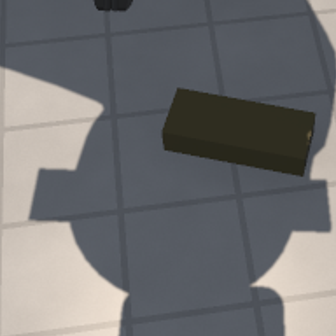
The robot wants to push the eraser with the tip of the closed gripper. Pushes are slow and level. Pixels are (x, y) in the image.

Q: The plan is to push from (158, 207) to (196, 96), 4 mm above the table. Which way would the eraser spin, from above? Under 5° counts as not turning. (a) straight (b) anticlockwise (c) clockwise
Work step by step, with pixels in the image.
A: In the image, it goes mostly up.
The center of mass is at (239, 131).
The push's line passes left of the center of mass.
Pushing up, left of the center of mass, turns it clockwise.
Answer: c
